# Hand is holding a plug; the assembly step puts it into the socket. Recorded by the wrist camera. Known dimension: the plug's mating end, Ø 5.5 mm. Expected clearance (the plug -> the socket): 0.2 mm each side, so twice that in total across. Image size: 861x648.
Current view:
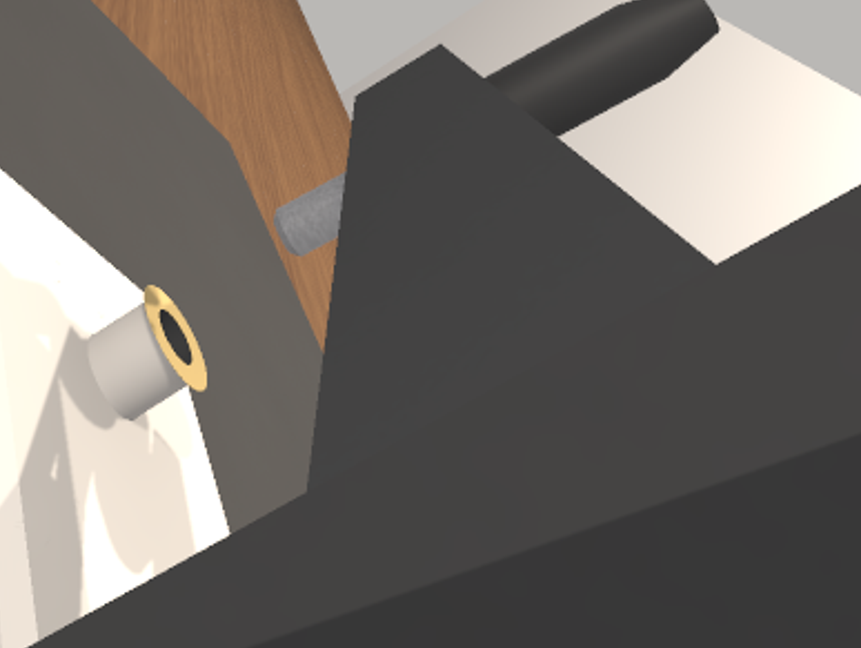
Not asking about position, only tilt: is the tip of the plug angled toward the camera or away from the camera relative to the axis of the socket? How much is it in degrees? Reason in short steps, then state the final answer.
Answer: If it were straight, the plug would be seen about 80° from end-on
It's seen about 82° from end-on
Its back end leans 82 - 80 = 2° away from the camera, so its tip points toward the camera
=> Toward, 2°

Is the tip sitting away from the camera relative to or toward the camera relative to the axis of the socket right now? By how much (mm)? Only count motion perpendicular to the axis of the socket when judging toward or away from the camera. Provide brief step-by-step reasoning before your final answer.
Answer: Tip at (282, 236), socket at (175, 336)
Gap along the axis ≈ 12.5 mm
Pushed straight in, it lands at (186, 297)
Its miss has a component of 28.9 px away from the camera
Scale that way ≈ 2.84 px/mm
Offset = 28.9 / 2.84 = 10.2 mm
=> Away, 10.2 mm

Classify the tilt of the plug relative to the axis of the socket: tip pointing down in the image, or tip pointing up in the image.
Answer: Up
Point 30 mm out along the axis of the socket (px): (430, 174)
